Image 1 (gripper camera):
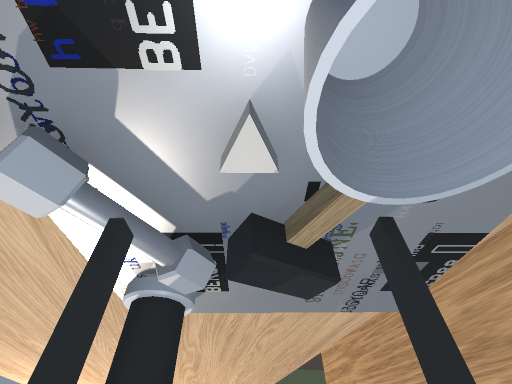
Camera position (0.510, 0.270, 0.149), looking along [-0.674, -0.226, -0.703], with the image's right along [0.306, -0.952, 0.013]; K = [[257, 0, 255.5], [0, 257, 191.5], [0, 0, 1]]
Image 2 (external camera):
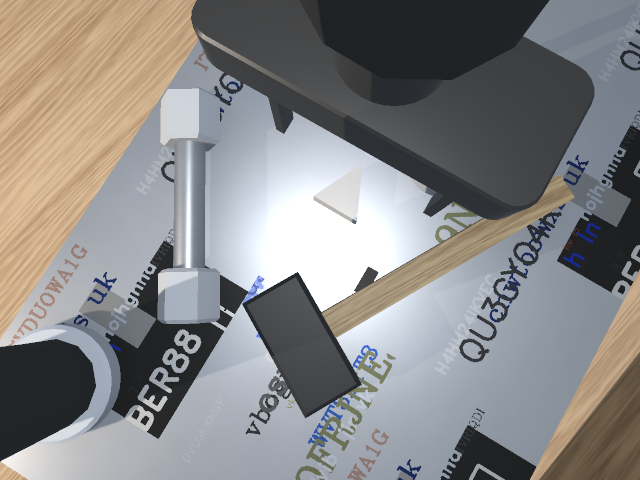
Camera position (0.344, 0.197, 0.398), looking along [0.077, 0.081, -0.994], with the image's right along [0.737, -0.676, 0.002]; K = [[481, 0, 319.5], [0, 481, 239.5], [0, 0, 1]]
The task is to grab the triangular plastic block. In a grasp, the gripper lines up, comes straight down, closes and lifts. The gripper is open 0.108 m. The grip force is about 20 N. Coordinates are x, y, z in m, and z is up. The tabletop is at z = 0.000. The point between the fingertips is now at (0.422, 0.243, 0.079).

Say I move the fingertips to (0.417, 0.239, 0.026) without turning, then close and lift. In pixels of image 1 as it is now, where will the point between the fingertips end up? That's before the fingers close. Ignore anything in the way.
(256, 161)

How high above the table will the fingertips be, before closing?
0.026 m

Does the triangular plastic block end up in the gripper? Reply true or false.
false
